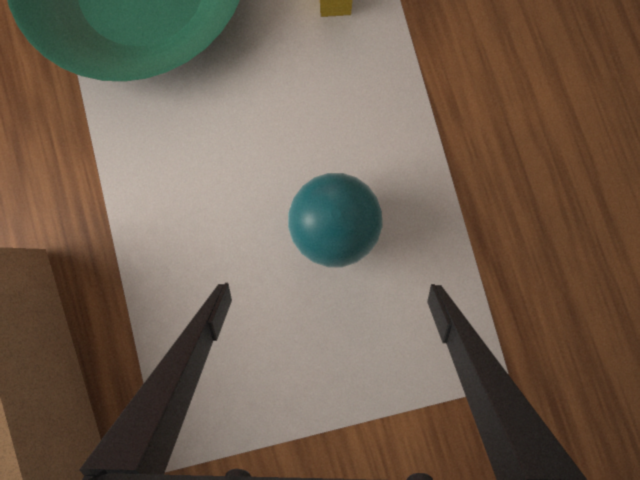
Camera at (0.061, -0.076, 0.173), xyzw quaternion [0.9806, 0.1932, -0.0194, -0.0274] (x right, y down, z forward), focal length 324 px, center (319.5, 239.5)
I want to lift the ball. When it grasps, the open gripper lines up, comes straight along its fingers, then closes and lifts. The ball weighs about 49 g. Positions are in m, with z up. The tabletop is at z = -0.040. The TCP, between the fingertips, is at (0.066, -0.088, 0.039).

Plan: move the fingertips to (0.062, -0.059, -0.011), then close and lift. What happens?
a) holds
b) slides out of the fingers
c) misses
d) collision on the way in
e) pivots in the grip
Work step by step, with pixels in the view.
Open fingertips: (270, 231) and (413, 231)
Their height above the table: 0.029 m
Way in: clear.
The fingers overlap it by 0.021 m from their tips.
Width at the pads: 0.051 m
Once gripped, the pads press on it about 15° from head-on.
Weight: about 49 g
Center of mass: (334, 220)
The pads can hold that.
Answer: a

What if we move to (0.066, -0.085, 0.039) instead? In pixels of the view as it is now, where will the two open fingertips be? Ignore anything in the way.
(232, 283) and (430, 284)

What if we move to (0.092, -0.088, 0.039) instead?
(288, 315) and (489, 317)

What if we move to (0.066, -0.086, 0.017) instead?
(246, 282) and (416, 283)

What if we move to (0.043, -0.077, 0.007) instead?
(217, 247) and (375, 247)
